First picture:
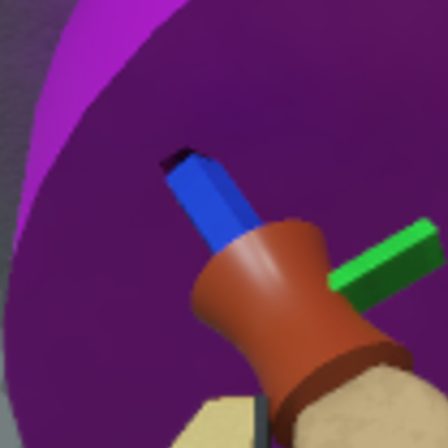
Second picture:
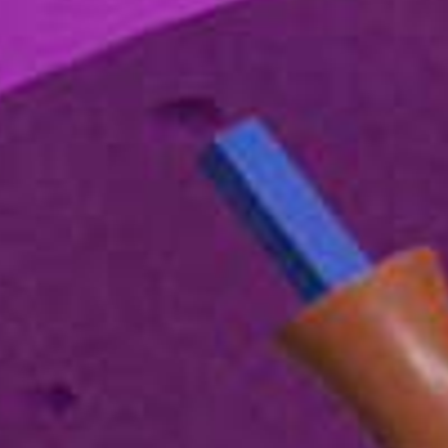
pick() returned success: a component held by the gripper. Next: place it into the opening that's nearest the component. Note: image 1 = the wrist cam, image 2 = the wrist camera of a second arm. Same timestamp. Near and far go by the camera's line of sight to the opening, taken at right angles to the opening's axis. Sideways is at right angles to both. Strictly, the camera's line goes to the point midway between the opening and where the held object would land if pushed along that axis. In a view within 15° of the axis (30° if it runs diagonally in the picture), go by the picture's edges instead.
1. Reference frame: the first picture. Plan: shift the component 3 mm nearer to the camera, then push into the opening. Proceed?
Not yet. That move goes the wrong way. Tilt the component's rear end 28° to the left and 5° further from the camera, pivoting on its tip. Turn it 5° anticlockwise, as seen from its rear end. Move the component 3 mm further from the camera. Then push it straight in.

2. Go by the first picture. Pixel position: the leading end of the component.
(191, 176)

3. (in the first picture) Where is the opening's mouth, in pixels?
(189, 169)

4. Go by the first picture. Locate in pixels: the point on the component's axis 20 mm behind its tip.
(278, 303)

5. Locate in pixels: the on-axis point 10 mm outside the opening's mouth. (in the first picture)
(184, 237)

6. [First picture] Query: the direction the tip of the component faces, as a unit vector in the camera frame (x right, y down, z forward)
[-0.49, -0.70, 0.52]

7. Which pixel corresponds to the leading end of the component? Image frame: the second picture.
(227, 139)

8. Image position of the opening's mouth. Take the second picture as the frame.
(183, 118)

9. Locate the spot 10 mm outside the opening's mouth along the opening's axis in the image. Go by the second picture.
(211, 214)

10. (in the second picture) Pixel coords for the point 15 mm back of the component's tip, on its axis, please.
(343, 288)

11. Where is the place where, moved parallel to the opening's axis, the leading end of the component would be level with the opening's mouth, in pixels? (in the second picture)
(215, 98)

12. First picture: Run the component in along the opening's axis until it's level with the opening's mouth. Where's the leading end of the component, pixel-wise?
(194, 147)

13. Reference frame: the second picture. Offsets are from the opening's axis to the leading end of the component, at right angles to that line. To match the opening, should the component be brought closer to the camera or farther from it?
Farther

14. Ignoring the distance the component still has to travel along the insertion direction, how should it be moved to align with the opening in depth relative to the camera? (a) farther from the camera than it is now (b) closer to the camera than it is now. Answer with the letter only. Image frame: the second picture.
a
